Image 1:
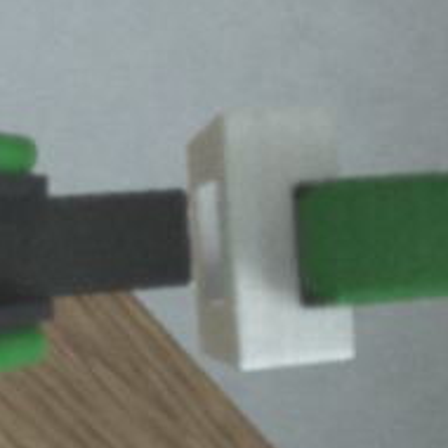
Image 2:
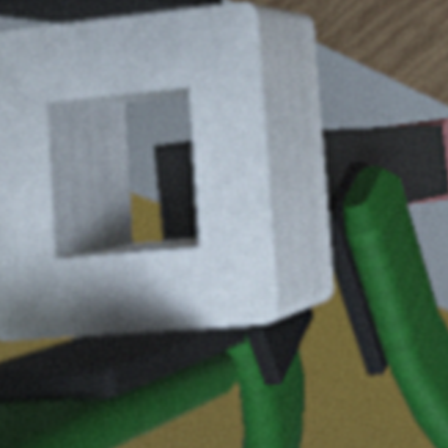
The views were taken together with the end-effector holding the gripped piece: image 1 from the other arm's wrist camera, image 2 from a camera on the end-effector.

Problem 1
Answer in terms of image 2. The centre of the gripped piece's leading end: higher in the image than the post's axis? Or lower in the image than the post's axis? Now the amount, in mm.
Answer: Higher, 2.1 mm
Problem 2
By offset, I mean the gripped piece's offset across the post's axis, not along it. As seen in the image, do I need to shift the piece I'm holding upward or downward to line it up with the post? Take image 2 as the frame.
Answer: downward
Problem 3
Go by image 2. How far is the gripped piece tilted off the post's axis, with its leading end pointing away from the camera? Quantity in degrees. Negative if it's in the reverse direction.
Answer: 0.0
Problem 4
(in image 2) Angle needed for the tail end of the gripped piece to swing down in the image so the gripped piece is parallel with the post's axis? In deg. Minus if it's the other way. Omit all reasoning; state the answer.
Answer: 0.0
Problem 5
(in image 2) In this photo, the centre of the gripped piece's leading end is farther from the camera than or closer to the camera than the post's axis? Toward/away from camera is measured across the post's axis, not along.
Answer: Closer
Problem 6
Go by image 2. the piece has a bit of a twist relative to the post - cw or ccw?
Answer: cw
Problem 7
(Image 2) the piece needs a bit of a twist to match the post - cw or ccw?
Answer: ccw
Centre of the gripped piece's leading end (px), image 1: [209, 243]
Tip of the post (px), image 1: [184, 237]
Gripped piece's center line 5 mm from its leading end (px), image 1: [260, 239]
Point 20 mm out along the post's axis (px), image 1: [386, 222]
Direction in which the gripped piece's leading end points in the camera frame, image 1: [-0.96, 0.05, -0.29]
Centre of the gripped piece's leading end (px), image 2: [193, 166]
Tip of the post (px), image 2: [202, 191]
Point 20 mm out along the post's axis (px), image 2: [53, 212]
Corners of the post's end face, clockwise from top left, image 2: [156, 151], [240, 140], [249, 232], [165, 242]
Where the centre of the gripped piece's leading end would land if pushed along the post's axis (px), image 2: [208, 165]
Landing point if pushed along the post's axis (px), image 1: [182, 245]
